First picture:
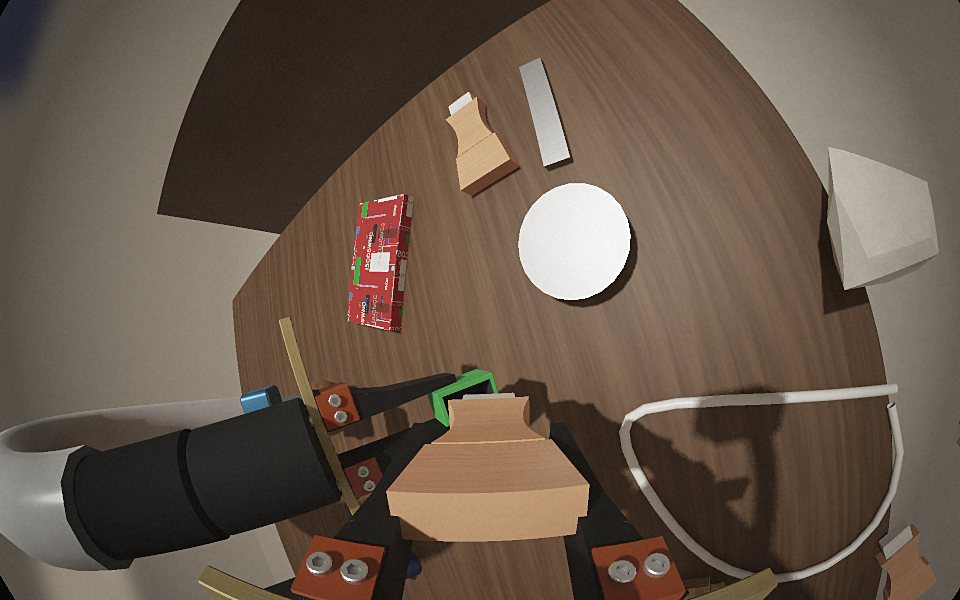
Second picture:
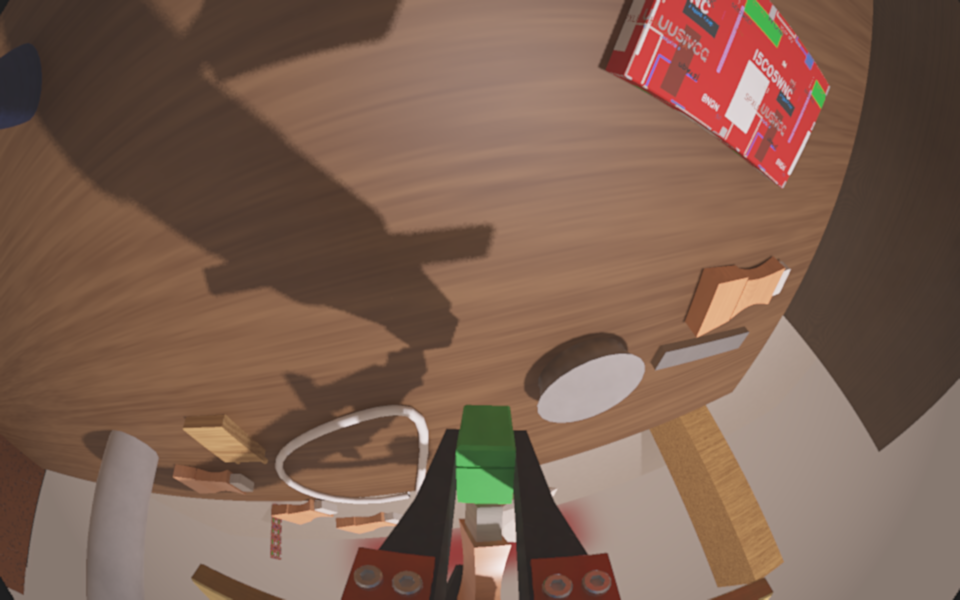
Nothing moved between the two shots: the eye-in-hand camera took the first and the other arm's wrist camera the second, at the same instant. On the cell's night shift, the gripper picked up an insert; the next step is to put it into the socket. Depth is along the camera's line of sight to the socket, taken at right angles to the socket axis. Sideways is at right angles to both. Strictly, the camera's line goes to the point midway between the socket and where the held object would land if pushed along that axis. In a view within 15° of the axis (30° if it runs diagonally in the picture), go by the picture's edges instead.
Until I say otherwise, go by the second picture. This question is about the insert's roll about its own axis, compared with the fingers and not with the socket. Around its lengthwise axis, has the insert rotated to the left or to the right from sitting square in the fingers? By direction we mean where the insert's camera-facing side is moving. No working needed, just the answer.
Left
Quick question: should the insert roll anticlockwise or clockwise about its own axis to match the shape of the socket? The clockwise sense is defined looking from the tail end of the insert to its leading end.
Anticlockwise
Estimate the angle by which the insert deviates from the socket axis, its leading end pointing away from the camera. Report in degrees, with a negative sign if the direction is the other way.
25
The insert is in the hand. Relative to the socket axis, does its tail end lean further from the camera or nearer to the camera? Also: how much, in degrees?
Nearer, 25°
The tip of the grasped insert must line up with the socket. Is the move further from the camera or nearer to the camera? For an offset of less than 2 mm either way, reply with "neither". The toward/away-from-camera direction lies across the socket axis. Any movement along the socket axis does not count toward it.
Nearer
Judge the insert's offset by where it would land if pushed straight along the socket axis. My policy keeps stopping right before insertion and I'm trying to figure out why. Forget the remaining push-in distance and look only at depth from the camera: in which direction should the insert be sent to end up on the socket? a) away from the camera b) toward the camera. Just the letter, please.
b
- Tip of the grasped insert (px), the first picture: (489, 403)
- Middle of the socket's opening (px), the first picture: (470, 399)
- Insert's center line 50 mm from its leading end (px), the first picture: (489, 447)
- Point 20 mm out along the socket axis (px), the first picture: (485, 406)
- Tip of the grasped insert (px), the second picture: (483, 499)
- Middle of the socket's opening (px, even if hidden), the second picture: (485, 476)
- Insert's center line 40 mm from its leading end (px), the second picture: (480, 581)
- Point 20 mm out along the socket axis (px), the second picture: (484, 513)
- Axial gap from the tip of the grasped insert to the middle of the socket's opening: 15.3 mm
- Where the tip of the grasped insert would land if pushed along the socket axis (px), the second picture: (483, 471)
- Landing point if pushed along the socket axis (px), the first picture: (477, 398)
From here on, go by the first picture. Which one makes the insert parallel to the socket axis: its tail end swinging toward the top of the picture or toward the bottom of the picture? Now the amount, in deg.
Up, 17°
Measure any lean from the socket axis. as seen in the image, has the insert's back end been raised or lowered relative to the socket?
it's been lowered.
